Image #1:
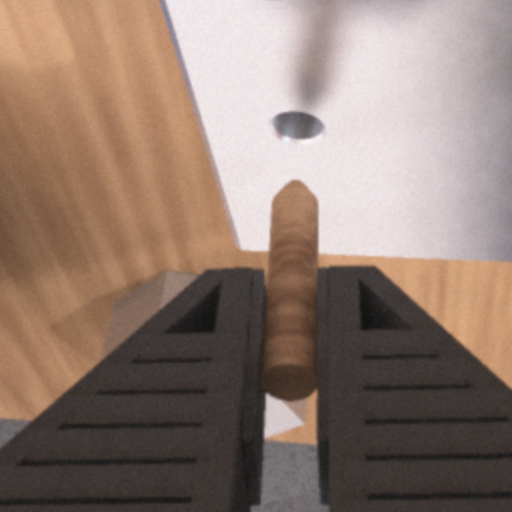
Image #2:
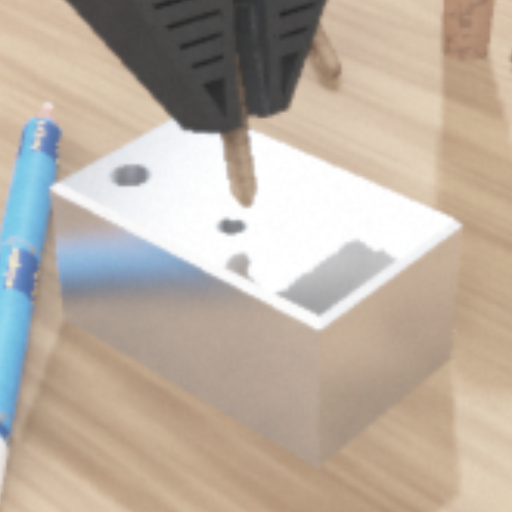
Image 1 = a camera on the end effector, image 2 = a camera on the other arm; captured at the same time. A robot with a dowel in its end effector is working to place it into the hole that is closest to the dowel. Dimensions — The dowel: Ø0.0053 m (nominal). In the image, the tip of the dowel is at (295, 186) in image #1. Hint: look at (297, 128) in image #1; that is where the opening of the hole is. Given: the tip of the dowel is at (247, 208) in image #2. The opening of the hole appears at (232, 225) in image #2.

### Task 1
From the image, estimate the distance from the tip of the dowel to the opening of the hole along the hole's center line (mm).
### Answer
5.3 mm

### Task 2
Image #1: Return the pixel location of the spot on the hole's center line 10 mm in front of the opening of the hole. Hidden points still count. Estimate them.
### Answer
(287, 204)

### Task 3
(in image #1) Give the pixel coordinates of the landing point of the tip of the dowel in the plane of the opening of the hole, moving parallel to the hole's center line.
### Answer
(300, 146)

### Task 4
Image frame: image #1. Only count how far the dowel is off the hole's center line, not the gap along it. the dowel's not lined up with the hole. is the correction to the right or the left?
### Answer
to the left

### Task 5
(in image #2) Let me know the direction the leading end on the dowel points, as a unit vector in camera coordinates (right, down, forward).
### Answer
[0.16, 0.94, 0.32]

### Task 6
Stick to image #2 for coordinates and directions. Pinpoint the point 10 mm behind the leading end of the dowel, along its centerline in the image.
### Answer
(238, 154)

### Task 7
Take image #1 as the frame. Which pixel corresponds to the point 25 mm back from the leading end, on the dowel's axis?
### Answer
(290, 361)

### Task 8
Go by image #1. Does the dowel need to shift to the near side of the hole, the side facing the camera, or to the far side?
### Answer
near

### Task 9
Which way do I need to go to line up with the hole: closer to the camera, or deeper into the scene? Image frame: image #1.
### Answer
Closer to the camera.

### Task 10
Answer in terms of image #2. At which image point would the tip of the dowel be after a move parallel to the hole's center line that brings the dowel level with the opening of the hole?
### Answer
(247, 232)

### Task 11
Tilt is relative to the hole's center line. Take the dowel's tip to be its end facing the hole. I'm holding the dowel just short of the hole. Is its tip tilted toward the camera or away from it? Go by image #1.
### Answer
Away from the camera.

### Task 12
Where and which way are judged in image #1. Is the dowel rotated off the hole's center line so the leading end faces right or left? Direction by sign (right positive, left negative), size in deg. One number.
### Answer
-4
